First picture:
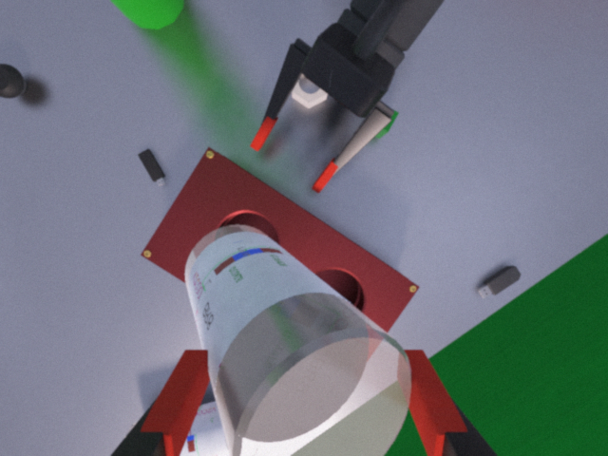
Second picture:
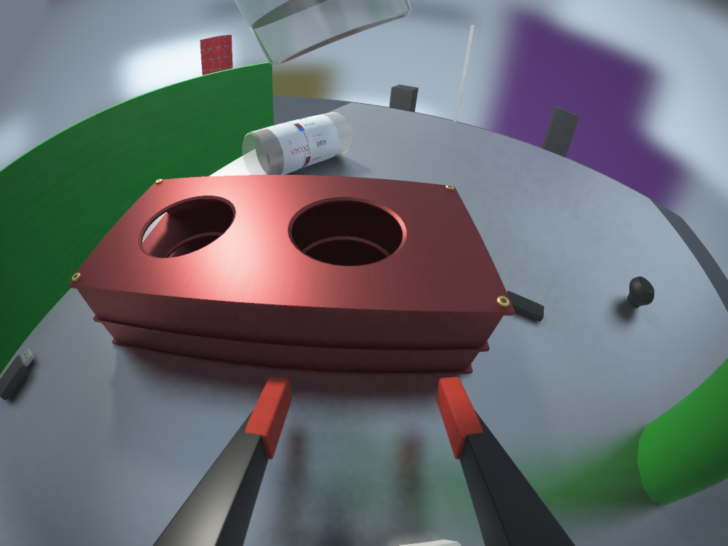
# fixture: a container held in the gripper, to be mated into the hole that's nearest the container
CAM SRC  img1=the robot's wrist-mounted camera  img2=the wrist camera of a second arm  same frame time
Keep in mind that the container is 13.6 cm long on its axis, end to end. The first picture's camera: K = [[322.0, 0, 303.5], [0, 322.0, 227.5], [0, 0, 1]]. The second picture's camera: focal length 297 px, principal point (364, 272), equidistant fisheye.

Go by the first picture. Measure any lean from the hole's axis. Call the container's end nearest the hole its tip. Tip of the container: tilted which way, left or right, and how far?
23.9° to the left

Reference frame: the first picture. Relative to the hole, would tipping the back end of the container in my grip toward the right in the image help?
No

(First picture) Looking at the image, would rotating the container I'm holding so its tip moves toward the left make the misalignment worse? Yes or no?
Yes

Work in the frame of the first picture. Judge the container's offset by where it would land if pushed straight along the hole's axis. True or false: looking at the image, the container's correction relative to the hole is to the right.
False

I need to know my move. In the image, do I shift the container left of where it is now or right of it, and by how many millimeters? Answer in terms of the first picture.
Left of it, 8 mm

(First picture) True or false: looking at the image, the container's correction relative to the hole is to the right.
False

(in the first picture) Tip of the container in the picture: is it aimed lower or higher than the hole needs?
higher

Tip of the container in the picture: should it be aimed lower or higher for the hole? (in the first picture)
lower

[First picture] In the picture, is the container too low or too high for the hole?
It's too low in the picture.
